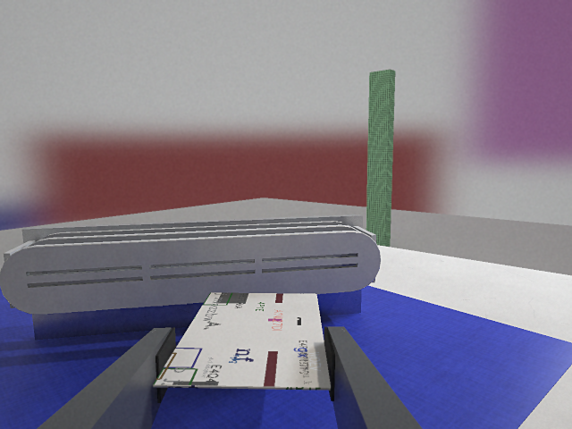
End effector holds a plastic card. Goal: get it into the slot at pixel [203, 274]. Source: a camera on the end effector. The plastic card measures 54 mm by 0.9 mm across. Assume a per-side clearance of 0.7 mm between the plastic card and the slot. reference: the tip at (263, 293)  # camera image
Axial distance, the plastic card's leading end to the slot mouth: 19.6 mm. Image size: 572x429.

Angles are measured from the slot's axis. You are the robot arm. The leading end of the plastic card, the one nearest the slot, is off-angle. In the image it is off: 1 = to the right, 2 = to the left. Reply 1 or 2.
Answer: 1
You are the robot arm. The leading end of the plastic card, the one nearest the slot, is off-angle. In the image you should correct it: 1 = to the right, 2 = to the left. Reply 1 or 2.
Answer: 2
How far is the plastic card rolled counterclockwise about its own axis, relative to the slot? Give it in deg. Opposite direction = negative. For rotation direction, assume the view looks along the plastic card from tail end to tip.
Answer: -1
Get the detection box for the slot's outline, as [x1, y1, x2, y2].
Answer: [150, 269, 254, 280]
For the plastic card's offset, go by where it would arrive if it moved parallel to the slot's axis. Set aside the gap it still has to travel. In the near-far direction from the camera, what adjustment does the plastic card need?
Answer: Move it nearer the camera.
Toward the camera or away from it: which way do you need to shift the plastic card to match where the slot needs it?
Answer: Toward
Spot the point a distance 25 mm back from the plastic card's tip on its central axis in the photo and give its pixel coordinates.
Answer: (259, 312)
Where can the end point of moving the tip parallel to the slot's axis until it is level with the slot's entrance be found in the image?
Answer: (258, 282)
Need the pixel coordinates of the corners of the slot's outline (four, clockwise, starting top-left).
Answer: (150, 276), (254, 269), (254, 273), (150, 280)
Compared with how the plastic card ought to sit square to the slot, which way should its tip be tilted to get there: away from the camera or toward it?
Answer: Toward it
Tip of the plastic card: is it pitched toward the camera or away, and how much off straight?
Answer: Away, 2°
